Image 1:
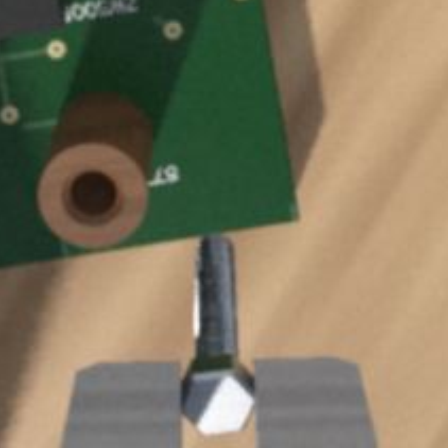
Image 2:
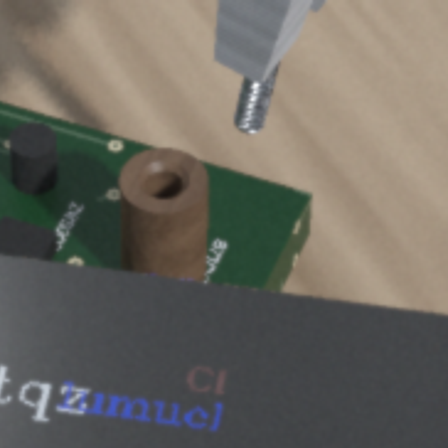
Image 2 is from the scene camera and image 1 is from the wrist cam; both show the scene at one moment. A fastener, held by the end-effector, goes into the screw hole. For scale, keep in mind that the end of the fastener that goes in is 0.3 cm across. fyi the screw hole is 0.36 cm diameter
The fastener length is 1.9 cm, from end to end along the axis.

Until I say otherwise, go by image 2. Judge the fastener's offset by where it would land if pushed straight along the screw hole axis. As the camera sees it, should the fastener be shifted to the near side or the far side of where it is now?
the near side
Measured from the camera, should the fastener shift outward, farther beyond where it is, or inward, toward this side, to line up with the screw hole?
Inward
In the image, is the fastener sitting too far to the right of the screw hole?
Yes
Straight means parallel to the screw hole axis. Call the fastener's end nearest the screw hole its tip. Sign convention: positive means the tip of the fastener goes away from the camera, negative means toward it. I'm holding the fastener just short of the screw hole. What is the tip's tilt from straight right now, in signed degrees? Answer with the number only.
4
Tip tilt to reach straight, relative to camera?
4° toward the camera.
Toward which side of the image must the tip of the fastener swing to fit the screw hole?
Right
